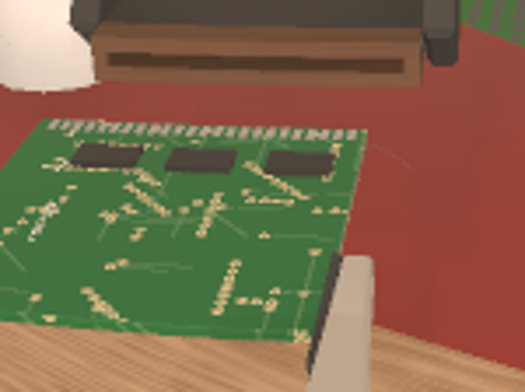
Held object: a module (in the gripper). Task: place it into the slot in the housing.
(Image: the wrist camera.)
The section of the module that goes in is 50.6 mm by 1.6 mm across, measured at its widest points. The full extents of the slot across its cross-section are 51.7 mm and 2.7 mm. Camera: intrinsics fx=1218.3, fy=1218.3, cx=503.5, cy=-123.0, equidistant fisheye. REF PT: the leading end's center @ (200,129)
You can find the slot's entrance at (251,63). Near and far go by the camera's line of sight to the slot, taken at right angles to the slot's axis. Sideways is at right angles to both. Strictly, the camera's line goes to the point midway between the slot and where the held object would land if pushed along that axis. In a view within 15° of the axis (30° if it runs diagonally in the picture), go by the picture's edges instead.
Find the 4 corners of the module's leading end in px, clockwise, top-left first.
(46,118), (363,128), (363,138), (48,127)

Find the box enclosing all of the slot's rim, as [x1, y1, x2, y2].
[105, 52, 403, 73]

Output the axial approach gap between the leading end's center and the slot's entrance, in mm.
25.8

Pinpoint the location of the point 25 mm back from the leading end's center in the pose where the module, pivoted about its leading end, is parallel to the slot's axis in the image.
(158,208)

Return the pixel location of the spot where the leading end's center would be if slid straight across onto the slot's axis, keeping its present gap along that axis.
(218,127)

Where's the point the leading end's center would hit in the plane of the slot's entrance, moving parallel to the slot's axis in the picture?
(234,65)

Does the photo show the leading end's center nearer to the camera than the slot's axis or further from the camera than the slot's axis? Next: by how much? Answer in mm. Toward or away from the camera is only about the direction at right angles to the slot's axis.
1.9 mm further

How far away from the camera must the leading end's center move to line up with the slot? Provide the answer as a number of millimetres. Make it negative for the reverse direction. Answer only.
-1.9

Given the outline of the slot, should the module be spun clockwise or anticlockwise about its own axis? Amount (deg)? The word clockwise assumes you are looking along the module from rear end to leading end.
0.0°

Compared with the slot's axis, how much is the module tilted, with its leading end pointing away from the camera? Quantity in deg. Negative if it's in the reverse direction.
0.0

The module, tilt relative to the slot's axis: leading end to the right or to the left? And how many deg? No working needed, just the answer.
0.0°

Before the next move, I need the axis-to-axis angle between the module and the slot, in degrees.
0.0
